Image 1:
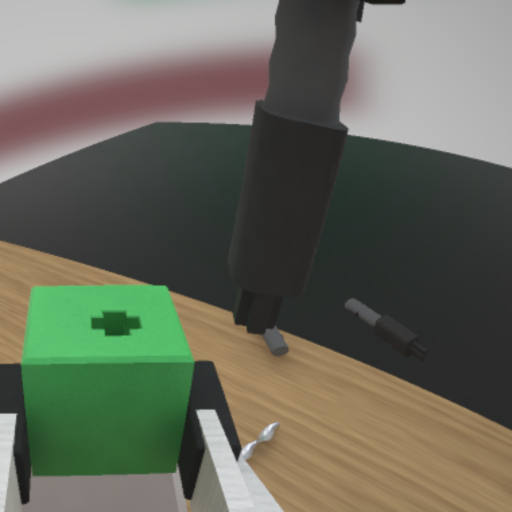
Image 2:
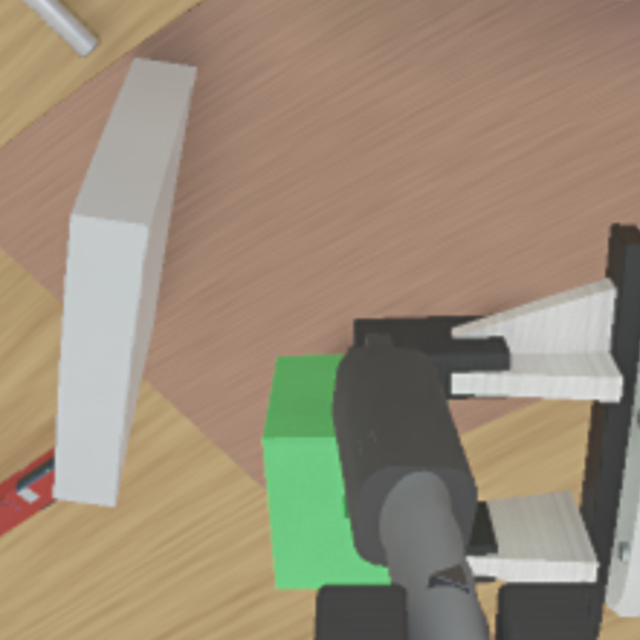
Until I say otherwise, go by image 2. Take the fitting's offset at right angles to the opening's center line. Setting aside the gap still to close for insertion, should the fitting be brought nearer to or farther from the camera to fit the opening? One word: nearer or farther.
farther
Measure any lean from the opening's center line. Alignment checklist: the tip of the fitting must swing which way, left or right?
right
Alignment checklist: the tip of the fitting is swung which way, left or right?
left
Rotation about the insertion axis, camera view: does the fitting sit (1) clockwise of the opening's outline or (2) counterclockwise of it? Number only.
1
